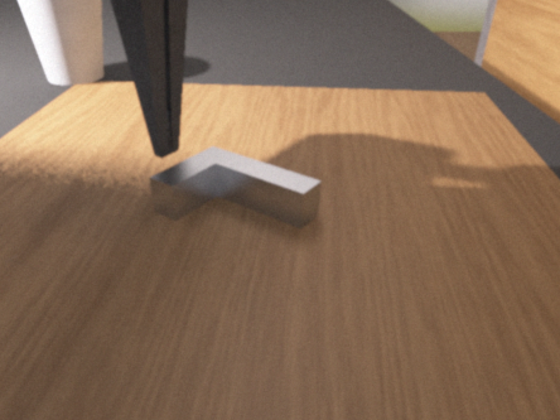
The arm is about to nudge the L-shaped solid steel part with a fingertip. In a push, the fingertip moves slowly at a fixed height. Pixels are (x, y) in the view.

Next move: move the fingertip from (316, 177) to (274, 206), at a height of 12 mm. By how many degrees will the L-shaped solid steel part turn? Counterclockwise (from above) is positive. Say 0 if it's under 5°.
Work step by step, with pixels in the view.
In the view, it goes mostly left.
The center of mass is at (232, 185).
The push's line passes below the center of mass.
Pushing left, below the center of mass, turns it clockwise.
Answer: -33
